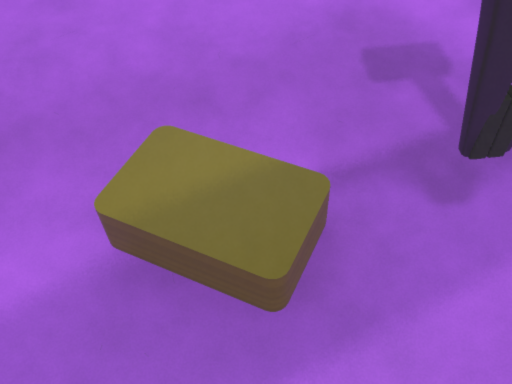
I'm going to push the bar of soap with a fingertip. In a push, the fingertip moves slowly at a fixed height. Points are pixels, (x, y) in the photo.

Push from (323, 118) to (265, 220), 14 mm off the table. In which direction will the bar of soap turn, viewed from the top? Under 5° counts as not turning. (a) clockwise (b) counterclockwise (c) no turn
a
